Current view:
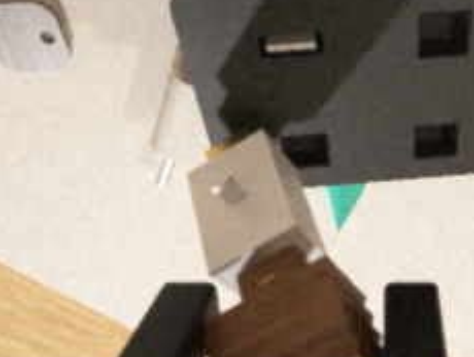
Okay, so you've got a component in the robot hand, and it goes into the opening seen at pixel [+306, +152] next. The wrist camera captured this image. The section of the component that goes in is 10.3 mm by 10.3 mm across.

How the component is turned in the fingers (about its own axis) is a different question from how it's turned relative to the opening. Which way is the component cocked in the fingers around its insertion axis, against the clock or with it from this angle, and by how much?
Against the clock, 22°
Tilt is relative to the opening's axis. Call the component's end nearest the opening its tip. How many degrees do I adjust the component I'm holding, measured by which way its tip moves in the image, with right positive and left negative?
13°
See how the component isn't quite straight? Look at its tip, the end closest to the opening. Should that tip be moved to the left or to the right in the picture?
Right
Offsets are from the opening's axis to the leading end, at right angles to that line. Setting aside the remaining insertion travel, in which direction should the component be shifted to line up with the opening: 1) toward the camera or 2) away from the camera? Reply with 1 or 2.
2
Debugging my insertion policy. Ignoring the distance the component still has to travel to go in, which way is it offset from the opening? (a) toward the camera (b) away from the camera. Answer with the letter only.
a
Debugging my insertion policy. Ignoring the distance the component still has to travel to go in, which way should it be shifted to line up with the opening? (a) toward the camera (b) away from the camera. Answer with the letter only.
b
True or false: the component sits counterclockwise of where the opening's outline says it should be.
True.
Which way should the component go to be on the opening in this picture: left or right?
right
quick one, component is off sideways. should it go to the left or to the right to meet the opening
to the right
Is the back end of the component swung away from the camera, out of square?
No
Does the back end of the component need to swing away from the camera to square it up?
Yes
